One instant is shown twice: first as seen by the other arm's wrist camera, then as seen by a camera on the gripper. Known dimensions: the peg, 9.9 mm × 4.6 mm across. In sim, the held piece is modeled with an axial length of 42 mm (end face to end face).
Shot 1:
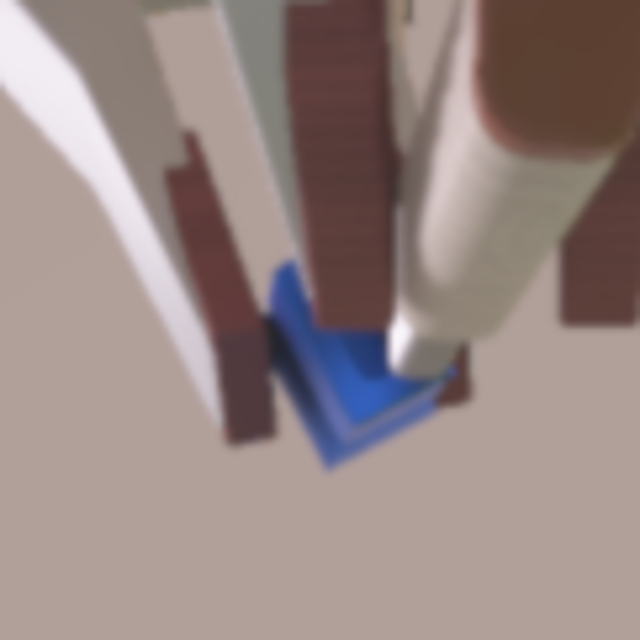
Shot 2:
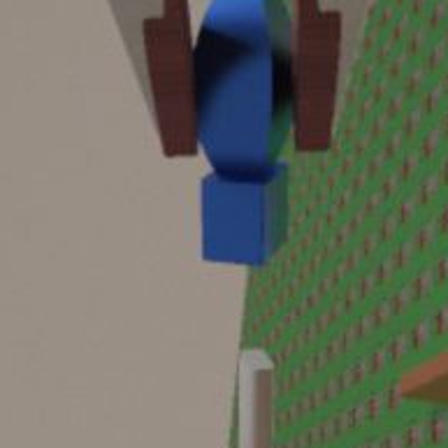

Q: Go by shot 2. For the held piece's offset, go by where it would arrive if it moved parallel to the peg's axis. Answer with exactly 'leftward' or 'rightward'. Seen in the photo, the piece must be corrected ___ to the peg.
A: rightward

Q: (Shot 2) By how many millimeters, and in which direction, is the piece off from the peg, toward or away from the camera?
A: 5 mm toward the camera

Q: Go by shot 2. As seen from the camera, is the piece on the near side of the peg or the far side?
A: near

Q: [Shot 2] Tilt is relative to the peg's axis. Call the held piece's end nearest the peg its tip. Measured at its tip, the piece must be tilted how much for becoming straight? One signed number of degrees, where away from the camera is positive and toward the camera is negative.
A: -2°

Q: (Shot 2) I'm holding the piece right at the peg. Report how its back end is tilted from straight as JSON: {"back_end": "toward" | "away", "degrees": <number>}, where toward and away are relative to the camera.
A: {"back_end": "toward", "degrees": 2}

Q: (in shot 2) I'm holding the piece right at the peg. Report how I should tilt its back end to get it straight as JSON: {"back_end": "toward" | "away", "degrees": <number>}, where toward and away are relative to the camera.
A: {"back_end": "away", "degrees": 2}
